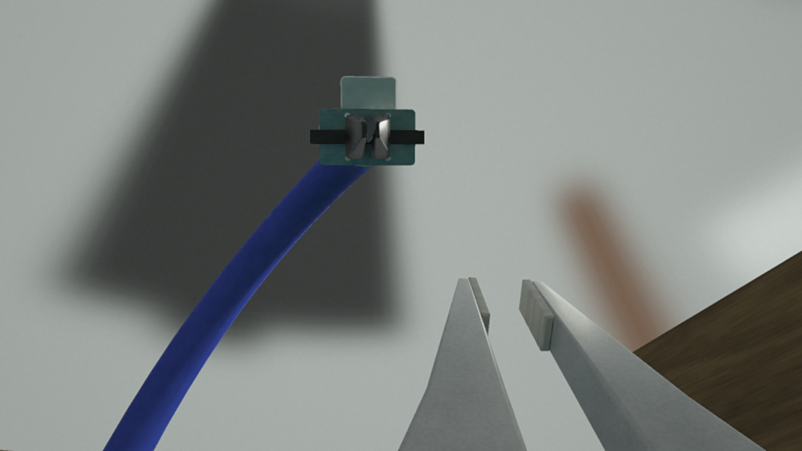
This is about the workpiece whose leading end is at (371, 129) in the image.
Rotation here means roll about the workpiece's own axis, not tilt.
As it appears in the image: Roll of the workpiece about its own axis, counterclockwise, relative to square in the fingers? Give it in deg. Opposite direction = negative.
-16
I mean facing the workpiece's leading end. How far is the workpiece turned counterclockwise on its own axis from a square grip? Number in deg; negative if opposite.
-16
